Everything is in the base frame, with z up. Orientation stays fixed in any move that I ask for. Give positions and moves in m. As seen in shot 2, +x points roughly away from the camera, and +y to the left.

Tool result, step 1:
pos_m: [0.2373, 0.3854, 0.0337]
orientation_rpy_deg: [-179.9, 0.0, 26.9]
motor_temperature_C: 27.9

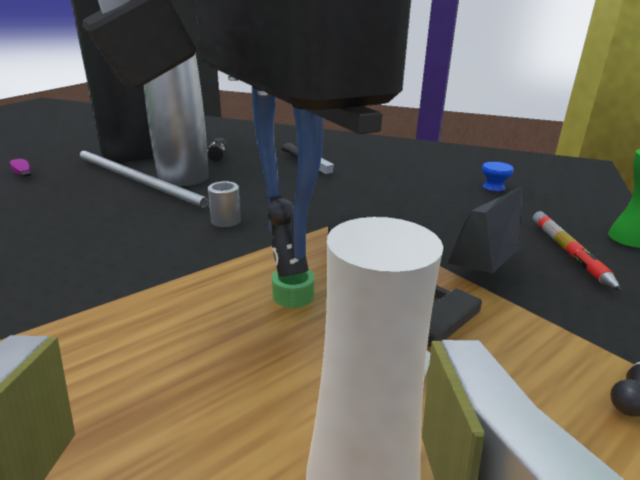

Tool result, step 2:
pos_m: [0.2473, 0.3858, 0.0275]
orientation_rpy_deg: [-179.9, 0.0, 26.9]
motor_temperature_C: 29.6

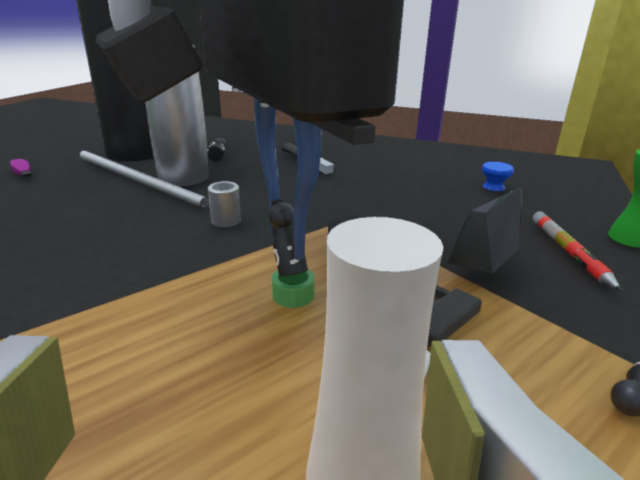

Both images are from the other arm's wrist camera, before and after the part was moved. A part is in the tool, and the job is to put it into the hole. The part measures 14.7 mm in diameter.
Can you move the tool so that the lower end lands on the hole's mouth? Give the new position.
[0.2531, 0.3863, 0.0224]

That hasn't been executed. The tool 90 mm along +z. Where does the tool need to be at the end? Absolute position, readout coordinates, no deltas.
[0.2473, 0.3858, 0.1175]
